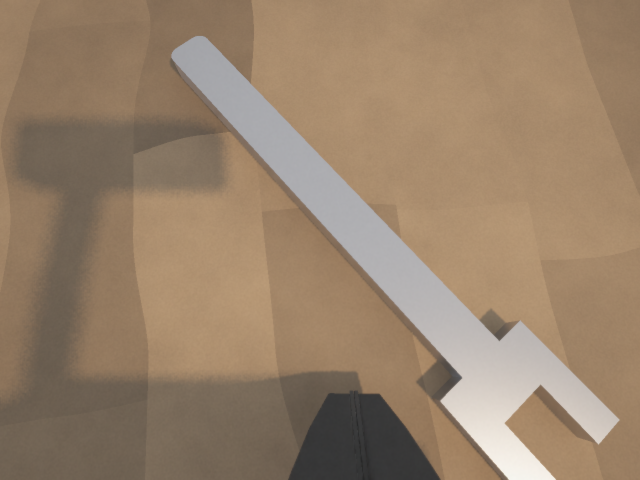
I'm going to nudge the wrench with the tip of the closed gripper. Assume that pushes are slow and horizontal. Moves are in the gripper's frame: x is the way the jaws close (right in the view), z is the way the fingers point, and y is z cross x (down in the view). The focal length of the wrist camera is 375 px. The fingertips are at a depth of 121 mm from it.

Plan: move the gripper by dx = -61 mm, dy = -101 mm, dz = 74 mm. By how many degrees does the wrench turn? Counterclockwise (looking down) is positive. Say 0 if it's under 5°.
0
